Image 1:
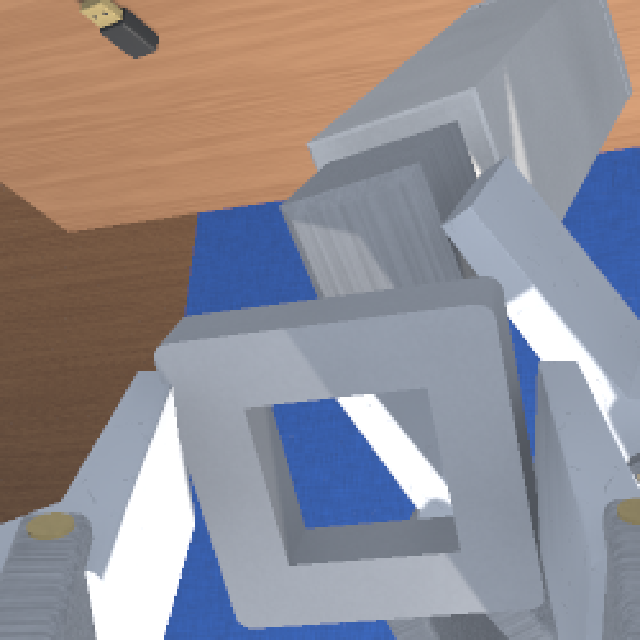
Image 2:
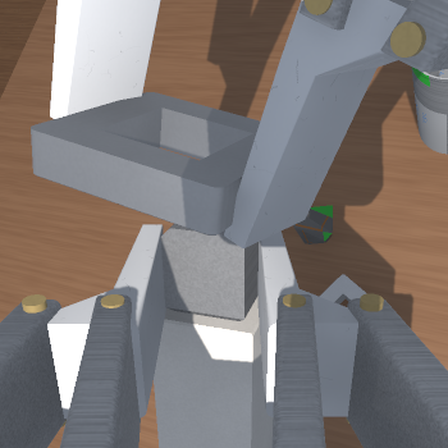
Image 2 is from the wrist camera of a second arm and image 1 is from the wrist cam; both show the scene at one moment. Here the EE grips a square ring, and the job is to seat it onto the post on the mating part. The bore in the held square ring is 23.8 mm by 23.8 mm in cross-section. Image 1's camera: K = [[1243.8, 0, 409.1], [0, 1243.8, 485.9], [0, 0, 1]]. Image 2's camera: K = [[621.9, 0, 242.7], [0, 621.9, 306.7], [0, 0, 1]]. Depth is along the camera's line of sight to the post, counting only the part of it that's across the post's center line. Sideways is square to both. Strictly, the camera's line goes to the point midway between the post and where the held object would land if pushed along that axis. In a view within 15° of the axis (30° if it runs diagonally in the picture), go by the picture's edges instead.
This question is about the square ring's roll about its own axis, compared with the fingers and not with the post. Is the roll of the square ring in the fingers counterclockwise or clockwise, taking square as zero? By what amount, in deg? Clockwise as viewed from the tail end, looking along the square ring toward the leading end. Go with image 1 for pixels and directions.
10 deg counterclockwise
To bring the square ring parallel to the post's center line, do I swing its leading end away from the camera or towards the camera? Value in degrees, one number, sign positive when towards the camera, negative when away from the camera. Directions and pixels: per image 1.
6
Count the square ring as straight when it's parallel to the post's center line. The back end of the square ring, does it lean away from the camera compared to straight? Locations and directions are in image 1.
No
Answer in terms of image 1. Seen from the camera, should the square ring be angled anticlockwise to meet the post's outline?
Yes
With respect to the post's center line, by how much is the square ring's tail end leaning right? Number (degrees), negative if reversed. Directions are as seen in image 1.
5
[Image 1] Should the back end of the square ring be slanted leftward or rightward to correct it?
It should be slanted leftward.
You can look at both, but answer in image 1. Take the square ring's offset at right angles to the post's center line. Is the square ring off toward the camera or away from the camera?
away from the camera
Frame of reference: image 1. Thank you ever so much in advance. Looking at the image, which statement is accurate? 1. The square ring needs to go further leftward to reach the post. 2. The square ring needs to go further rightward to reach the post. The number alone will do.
1
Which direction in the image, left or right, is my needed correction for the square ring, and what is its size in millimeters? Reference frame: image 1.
Left, 14.2 mm
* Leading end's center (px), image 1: (368, 446)
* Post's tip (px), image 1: (372, 263)
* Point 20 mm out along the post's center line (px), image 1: (323, 322)
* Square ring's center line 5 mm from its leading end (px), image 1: (361, 464)
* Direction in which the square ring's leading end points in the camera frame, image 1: [0.16, -0.50, 0.85]
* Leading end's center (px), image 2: (176, 174)
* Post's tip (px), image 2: (215, 219)
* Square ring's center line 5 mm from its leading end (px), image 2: (177, 152)
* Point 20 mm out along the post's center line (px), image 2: (214, 142)
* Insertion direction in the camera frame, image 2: [-0.01, 0.87, 0.50]
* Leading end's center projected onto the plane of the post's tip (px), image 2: (179, 247)
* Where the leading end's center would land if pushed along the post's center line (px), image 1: (405, 387)
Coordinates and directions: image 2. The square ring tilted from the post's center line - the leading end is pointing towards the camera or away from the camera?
Away
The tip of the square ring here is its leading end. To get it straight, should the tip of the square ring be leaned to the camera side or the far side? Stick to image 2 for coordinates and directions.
Lean it 3° to the camera side.
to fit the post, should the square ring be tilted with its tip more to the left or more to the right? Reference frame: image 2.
right
